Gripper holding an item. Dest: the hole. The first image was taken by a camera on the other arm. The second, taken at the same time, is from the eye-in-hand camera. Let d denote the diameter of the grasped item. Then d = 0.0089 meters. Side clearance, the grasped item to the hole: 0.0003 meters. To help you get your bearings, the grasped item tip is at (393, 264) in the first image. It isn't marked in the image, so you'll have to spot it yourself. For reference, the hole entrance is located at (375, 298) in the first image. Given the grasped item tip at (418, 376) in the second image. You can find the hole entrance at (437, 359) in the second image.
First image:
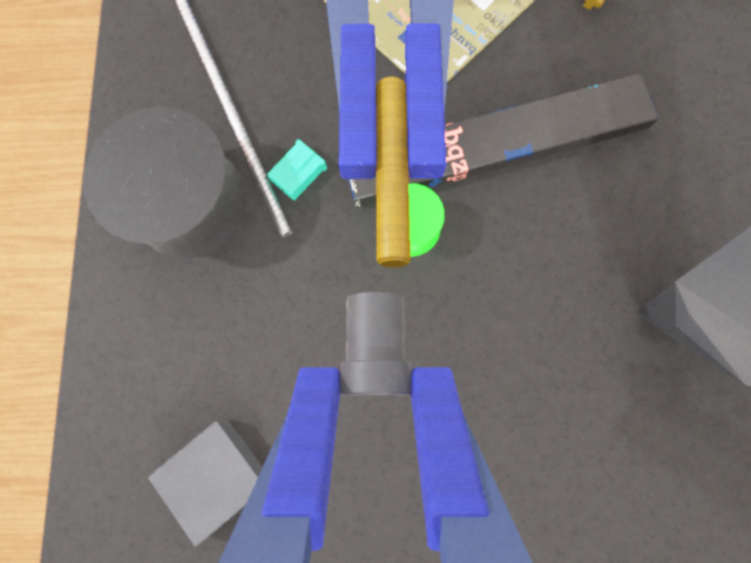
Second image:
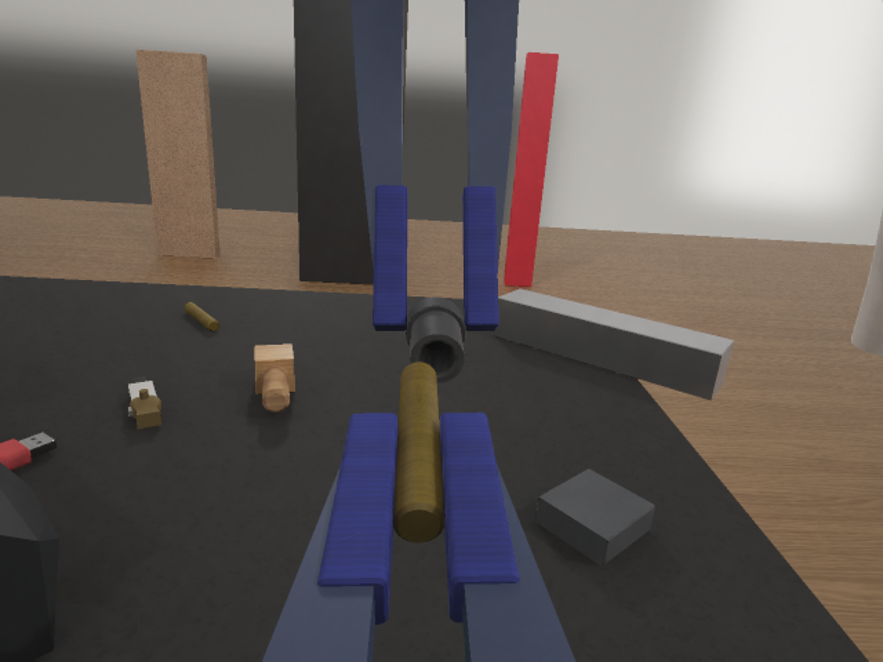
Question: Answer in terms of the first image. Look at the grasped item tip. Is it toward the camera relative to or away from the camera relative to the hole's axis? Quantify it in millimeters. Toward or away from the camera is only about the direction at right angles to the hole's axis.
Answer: away, 0.3 mm

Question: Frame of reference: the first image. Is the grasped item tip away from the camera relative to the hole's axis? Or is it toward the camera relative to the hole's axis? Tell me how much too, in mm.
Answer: away, 0.3 mm

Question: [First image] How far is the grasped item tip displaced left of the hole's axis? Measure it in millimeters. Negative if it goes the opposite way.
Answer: -4.8

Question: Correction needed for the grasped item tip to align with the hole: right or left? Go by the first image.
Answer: left

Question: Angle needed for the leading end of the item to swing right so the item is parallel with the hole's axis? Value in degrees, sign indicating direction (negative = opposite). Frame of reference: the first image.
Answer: 0
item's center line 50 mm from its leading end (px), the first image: (391, 95)
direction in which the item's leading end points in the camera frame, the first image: [0.01, 0.97, -0.24]
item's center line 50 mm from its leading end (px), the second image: (418, 512)
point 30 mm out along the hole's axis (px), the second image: (440, 420)
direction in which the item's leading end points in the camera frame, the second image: [-0.04, -0.40, 0.92]
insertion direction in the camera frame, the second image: [-0.03, -0.40, 0.91]
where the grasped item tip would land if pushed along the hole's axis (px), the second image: (419, 359)
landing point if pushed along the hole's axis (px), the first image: (394, 298)

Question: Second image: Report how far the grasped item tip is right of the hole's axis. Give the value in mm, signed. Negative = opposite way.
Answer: -4.8
